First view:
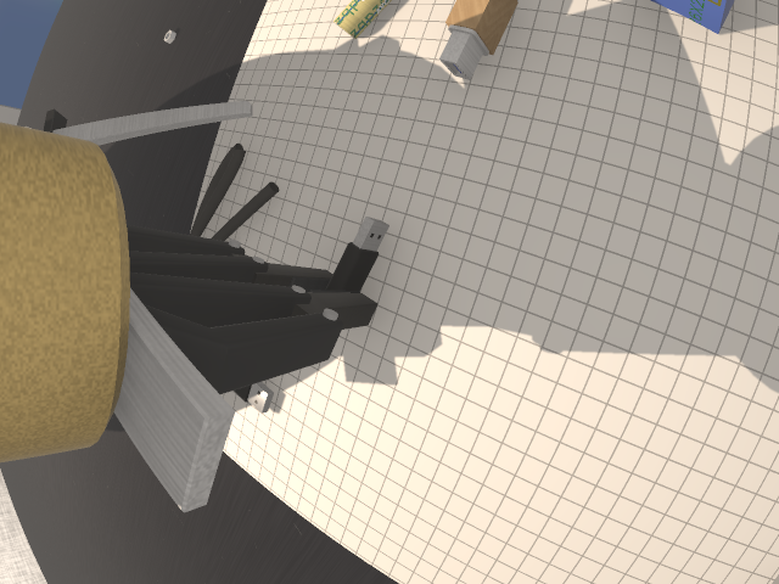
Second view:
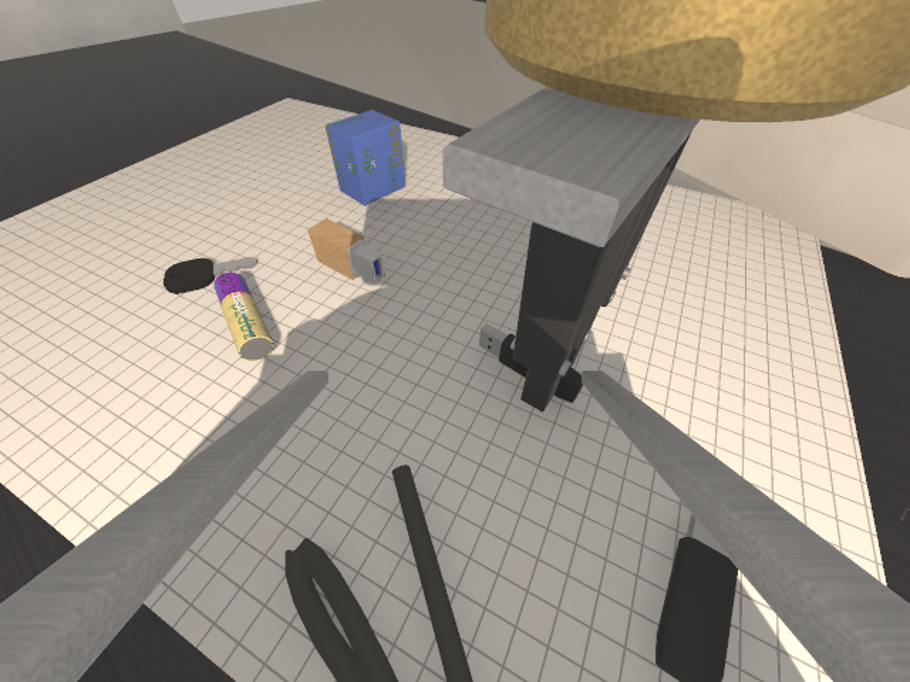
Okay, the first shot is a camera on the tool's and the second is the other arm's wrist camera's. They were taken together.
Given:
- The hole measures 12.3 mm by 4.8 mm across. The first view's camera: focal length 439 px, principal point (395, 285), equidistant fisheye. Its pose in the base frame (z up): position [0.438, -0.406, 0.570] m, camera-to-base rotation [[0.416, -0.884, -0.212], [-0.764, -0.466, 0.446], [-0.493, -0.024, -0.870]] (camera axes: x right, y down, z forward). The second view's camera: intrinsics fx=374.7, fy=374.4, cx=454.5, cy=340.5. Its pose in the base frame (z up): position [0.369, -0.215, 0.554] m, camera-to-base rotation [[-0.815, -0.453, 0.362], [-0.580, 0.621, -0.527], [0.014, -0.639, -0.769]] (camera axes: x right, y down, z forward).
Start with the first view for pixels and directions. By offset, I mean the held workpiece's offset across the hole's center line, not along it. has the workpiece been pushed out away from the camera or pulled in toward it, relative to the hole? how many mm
pushed out away from the camera, 4.1 mm
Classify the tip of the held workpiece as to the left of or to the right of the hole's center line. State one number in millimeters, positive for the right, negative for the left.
-2.1
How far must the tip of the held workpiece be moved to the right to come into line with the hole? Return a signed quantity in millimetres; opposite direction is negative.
2.1
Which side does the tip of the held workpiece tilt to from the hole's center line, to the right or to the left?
Right
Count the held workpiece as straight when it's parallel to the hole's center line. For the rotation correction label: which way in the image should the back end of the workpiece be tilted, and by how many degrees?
Right, 3°
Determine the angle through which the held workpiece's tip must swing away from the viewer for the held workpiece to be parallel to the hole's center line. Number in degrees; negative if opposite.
2
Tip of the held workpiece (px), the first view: (378, 220)
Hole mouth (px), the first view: (455, 69)
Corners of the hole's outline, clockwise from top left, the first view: (443, 61), (454, 63), (466, 78), (455, 75)
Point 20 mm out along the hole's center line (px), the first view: (433, 114)
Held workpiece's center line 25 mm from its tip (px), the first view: (350, 276)
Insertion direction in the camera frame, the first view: [0.42, -0.88, -0.21]
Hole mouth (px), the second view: (378, 269)
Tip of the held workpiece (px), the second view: (482, 334)
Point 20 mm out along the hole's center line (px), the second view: (408, 284)
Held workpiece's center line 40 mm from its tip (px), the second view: (561, 381)
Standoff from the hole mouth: 66.4 mm
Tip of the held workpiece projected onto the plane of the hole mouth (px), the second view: (373, 276)
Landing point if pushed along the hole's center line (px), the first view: (449, 70)
